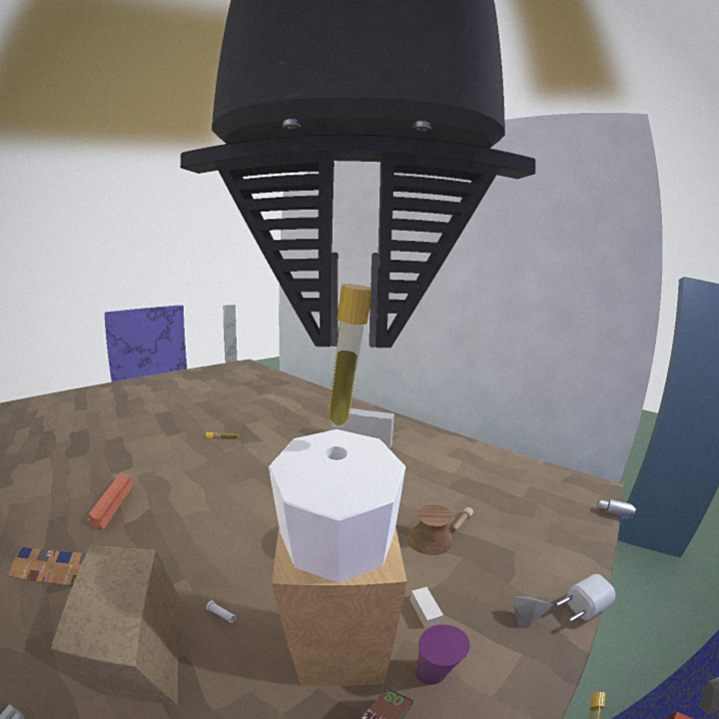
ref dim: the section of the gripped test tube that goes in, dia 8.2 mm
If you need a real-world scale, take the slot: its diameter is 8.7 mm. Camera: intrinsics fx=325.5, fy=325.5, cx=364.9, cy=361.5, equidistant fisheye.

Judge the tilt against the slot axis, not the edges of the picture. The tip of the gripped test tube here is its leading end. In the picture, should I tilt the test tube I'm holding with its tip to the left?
No
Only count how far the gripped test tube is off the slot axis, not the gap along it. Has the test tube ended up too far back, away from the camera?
Yes
